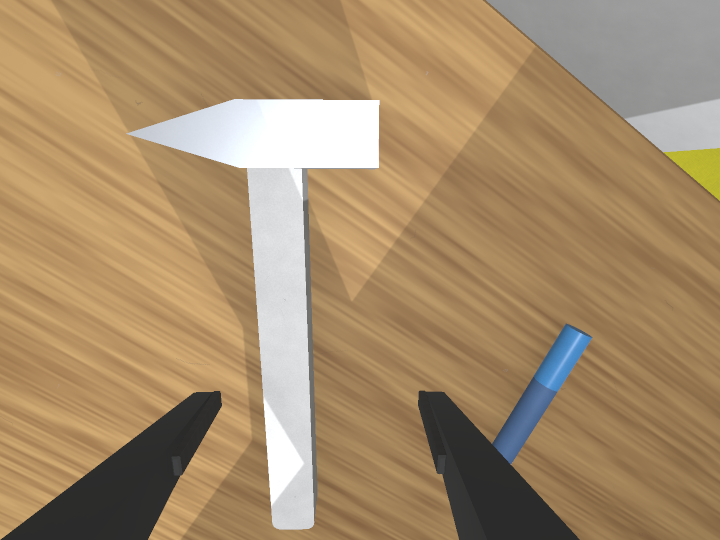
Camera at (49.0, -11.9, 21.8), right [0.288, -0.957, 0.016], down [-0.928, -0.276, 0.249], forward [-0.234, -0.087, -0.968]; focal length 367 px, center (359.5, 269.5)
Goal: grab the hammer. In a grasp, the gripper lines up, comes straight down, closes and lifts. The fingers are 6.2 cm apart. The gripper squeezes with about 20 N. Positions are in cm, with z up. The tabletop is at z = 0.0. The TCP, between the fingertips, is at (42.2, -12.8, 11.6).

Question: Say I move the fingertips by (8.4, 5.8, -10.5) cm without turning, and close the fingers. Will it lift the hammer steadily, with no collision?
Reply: No.

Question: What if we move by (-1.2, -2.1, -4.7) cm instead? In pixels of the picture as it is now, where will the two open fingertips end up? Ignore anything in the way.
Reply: (299, 370) and (436, 370)

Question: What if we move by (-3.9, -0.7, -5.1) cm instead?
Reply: (256, 407) and (386, 407)

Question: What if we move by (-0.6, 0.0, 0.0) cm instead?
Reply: (216, 414) and (410, 413)

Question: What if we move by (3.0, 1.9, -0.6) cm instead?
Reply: (186, 286) and (387, 287)

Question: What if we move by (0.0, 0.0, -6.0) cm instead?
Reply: (266, 323) and (397, 324)

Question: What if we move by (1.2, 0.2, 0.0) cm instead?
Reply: (224, 364) and (425, 364)

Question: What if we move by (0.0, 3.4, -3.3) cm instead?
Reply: (164, 327) and (322, 327)
